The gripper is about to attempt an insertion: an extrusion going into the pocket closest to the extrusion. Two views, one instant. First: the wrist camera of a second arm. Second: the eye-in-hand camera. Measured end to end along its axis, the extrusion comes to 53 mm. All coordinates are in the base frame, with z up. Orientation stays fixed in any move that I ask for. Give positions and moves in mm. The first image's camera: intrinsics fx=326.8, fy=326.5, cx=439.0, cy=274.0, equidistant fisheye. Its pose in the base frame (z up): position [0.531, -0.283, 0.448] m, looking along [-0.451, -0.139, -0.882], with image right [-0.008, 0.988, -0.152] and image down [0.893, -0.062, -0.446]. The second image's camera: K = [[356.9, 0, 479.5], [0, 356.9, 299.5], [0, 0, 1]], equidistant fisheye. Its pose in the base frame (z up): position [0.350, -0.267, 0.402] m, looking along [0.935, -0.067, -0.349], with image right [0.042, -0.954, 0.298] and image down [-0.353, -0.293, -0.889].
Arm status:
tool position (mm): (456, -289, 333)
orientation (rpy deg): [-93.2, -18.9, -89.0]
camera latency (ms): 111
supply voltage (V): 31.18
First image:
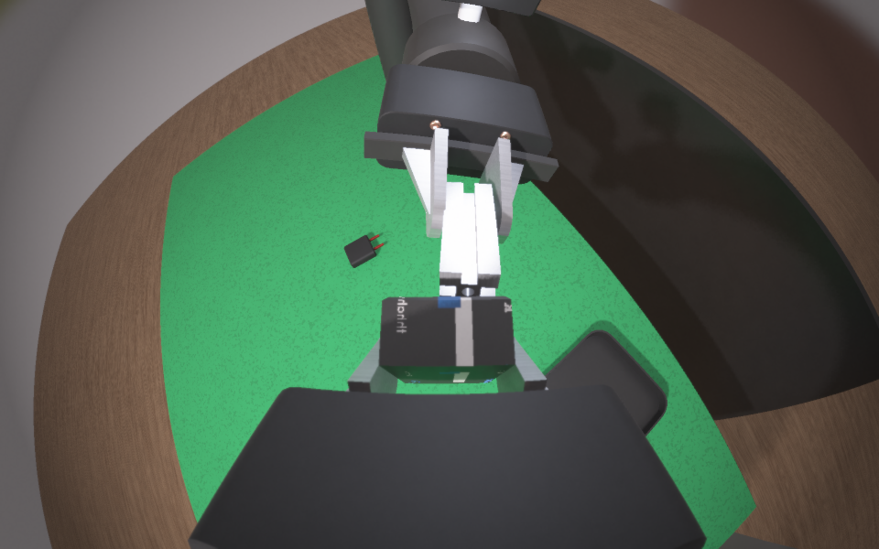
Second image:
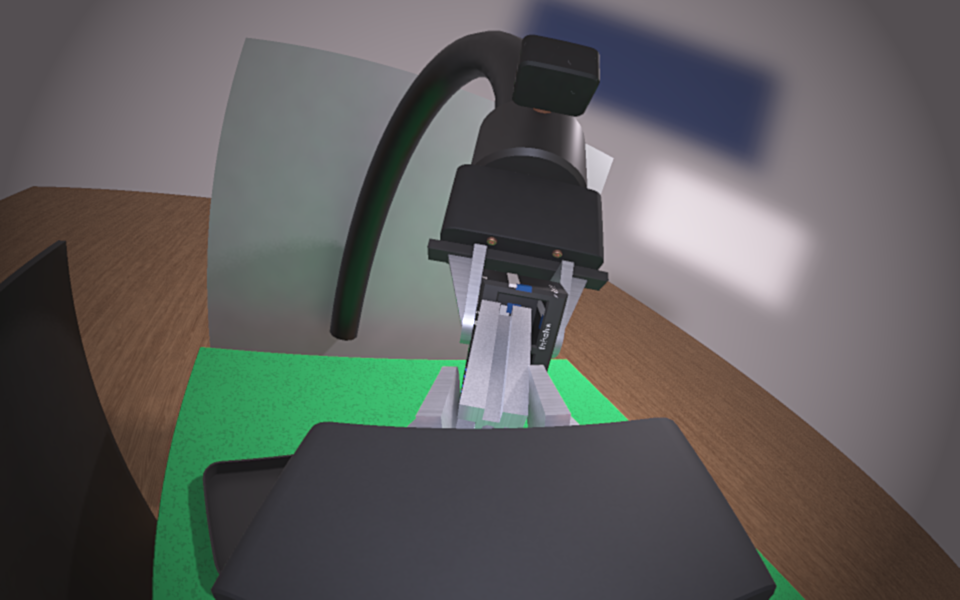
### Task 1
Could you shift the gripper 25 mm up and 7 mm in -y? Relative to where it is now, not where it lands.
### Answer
(0, -7, 25)

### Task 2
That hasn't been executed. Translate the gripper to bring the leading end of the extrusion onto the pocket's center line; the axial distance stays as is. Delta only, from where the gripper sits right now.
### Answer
(0, -7, 1)
